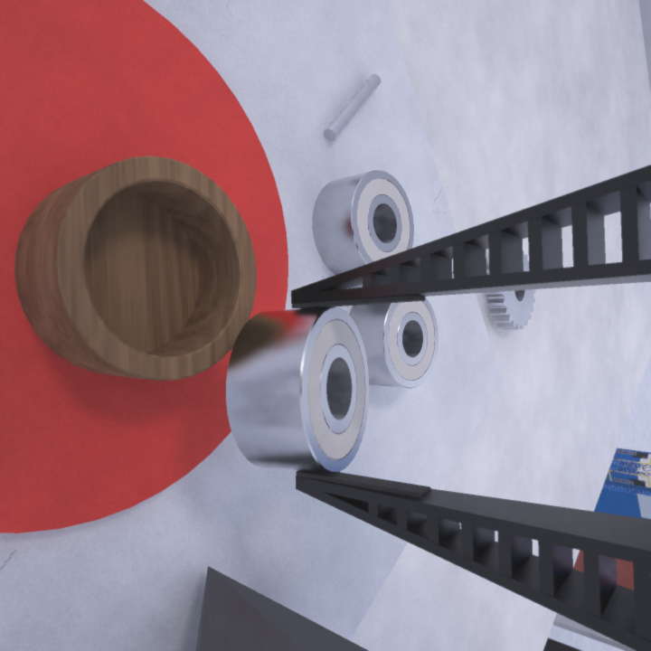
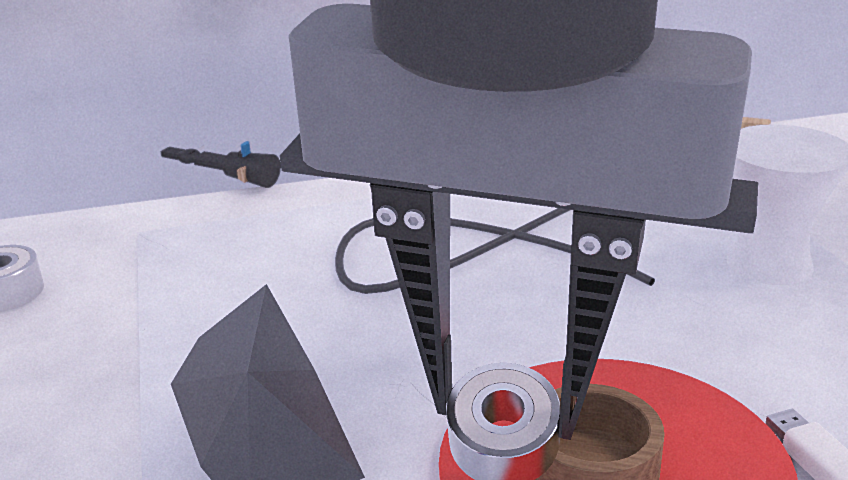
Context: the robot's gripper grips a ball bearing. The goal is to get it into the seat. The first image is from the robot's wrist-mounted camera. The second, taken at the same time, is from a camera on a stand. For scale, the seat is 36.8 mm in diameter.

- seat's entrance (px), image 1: (172, 269)
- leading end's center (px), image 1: (272, 388)
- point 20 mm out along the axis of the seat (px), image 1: (231, 261)
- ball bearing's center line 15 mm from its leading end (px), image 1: (330, 388)
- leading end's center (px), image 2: (504, 438)
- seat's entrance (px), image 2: (594, 424)
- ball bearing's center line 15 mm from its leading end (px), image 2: (503, 412)
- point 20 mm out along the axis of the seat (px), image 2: (597, 377)
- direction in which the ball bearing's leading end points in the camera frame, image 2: [0.08, 0.70, 0.71]
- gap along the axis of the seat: 6.1 mm
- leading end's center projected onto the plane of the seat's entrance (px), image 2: (503, 452)
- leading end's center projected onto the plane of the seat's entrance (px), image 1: (255, 386)
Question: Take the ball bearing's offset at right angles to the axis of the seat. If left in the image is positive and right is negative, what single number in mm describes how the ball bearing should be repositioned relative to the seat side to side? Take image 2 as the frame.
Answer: -29.9 mm
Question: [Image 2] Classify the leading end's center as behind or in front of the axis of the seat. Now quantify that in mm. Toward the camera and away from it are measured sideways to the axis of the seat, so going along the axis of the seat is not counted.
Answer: in front, 17.6 mm
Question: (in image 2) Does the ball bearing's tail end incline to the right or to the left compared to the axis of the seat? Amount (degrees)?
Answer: 0°
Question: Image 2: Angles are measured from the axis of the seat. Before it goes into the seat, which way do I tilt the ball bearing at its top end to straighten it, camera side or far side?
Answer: Far side
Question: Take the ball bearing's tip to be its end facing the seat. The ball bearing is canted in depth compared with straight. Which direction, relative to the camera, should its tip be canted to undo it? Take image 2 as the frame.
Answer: Toward the camera
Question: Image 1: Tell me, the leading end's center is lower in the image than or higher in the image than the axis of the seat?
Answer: lower
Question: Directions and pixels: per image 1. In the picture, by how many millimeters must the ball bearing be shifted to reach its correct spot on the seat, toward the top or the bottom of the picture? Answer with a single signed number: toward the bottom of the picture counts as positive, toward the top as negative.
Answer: -26.2 mm
